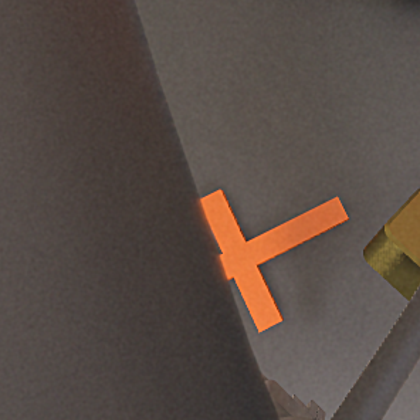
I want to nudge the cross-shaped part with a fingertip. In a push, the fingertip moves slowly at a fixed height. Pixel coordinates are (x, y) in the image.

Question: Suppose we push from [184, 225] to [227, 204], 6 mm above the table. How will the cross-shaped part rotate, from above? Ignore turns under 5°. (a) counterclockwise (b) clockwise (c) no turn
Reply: b
